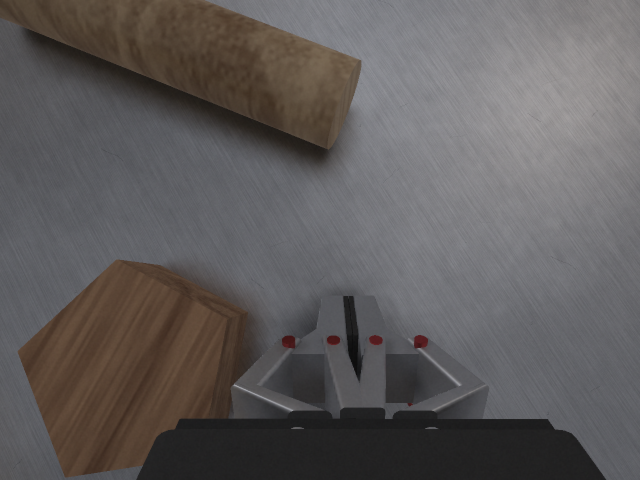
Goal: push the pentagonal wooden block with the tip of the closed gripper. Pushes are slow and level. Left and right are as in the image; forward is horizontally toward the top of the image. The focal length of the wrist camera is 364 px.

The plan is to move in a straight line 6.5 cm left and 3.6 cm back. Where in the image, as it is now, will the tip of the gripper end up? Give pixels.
(194, 404)

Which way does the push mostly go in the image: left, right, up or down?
left

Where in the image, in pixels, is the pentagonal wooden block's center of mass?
(149, 360)

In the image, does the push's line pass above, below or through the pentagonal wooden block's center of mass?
Below it

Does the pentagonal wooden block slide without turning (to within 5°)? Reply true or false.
false
